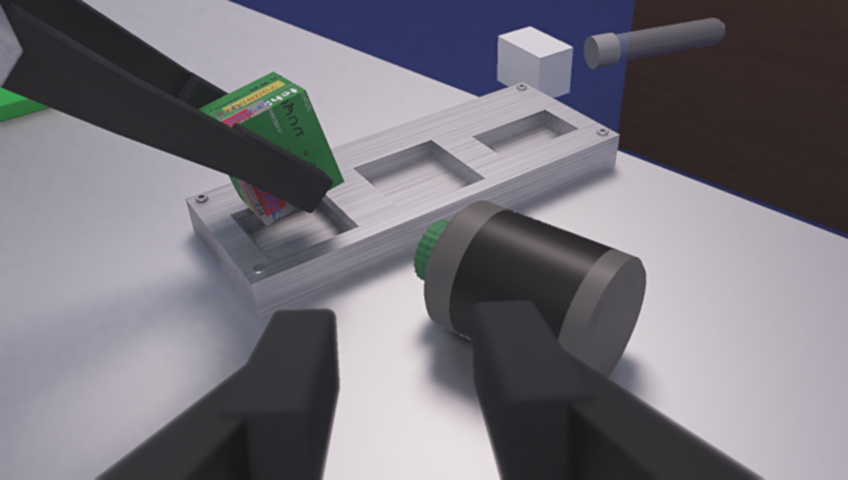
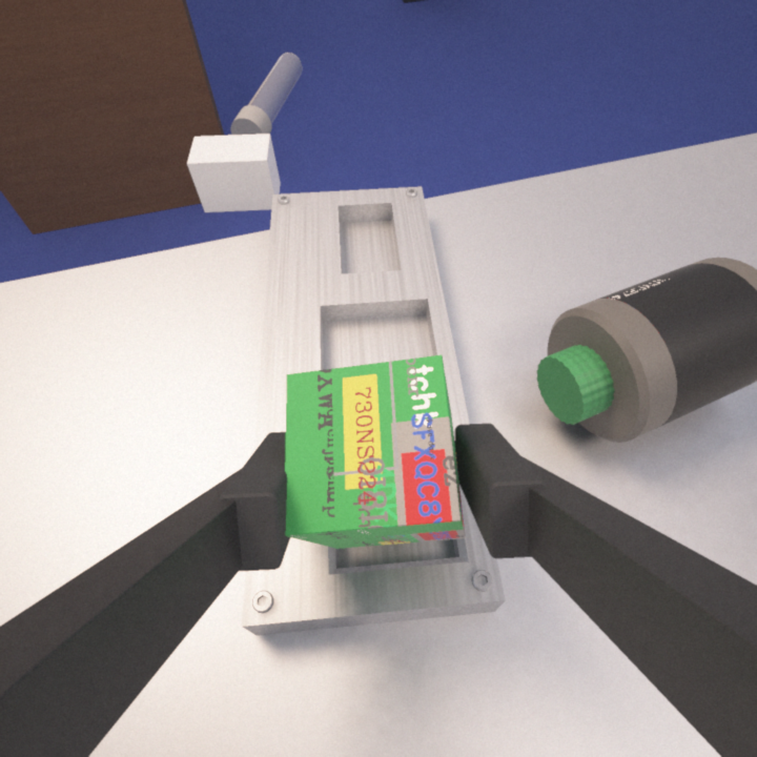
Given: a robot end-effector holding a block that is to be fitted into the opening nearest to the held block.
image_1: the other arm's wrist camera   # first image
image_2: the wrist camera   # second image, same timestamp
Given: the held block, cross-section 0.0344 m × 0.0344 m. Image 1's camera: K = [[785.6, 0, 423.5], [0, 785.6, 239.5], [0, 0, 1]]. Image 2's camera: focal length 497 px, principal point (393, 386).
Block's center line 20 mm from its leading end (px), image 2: (383, 463)
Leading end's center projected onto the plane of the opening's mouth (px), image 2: (395, 499)
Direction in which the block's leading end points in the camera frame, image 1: [0.30, 0.79, 0.54]
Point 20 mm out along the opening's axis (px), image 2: (392, 473)
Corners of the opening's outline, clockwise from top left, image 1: (236, 215), (312, 187), (352, 225), (272, 257)
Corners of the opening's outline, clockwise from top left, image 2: (332, 453), (442, 444), (460, 555), (335, 566)
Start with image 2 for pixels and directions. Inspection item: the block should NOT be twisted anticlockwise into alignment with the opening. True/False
False
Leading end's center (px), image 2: (396, 478)
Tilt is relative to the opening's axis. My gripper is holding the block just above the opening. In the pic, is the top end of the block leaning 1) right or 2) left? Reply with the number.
2
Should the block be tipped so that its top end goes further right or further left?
right
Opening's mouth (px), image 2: (392, 501)
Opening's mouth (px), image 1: (293, 220)
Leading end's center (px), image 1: (290, 189)
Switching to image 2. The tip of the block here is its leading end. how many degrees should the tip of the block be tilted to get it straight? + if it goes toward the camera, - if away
+13°
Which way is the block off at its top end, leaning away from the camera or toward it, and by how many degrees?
Toward the camera, 13°
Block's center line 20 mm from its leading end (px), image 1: (270, 146)
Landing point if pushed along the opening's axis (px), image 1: (295, 221)
